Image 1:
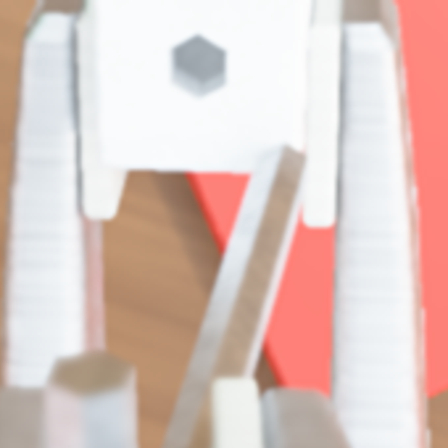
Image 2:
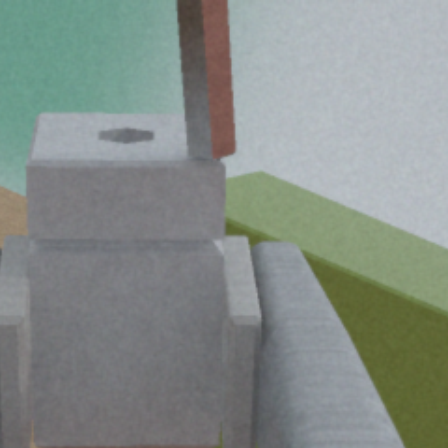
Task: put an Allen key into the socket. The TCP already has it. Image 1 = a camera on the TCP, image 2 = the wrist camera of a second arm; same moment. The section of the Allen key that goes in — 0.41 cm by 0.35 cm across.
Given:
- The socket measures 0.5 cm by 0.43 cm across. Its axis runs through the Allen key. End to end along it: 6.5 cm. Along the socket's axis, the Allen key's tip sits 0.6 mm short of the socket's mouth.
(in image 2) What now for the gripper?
Tilt the Allen key's rear end 5° to the right and 10° further from the camera, pivoting on its leading end. Move the Allen key 6.4 mm to the left and 6.5 mm further from the camera. Then slide it straight in.
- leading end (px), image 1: (284, 164)
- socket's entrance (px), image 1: (198, 67)
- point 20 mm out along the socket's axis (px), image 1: (170, 150)
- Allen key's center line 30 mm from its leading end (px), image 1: (214, 392)
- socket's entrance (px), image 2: (126, 135)
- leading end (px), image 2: (211, 150)
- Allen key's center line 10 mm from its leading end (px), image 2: (203, 18)
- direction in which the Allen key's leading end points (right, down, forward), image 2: [0.06, 0.81, 0.58]
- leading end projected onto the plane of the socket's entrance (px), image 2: (211, 158)
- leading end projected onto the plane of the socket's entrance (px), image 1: (284, 162)

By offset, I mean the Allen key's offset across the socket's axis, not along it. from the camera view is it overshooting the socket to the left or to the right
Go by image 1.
to the right
